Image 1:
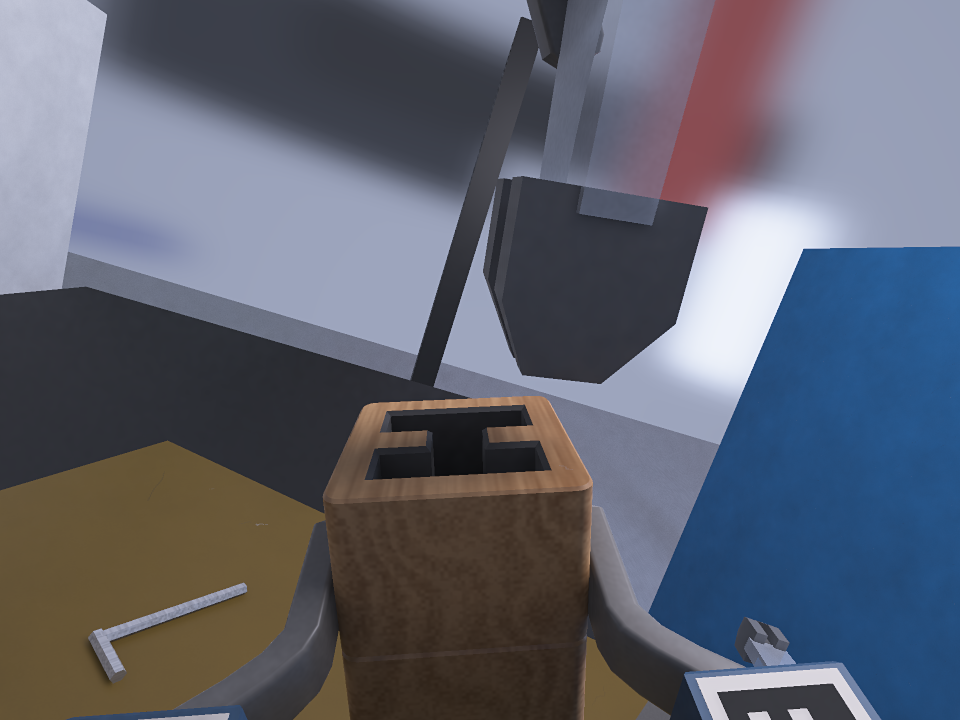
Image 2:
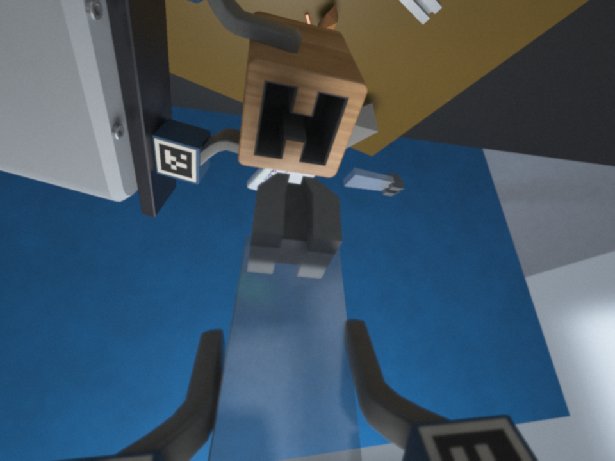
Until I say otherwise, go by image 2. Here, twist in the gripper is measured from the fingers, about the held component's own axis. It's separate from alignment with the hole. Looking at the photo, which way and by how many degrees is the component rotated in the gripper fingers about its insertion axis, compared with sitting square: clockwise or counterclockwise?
clockwise, 9°
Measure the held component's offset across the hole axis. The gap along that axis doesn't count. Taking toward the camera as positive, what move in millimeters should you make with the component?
14 mm
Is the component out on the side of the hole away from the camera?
Yes
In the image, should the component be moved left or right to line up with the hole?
Right
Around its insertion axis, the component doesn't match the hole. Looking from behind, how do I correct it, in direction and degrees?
Clockwise by 2°
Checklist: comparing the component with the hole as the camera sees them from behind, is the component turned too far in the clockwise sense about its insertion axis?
No
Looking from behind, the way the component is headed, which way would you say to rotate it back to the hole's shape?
Clockwise.
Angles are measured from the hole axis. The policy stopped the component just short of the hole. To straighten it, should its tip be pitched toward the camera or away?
Its tip should be pitched away from the camera.
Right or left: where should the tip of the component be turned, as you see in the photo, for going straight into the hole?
left
